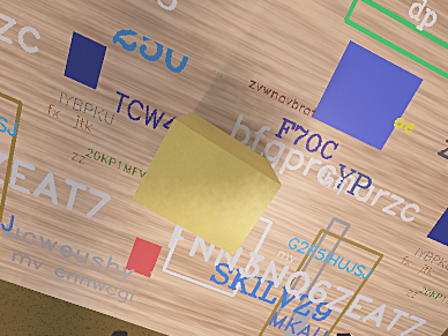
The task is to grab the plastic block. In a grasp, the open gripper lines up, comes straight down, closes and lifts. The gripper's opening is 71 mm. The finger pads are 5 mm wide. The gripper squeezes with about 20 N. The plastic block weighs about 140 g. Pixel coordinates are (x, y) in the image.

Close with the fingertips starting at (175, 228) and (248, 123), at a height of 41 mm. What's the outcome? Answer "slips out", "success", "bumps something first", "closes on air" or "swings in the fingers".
success
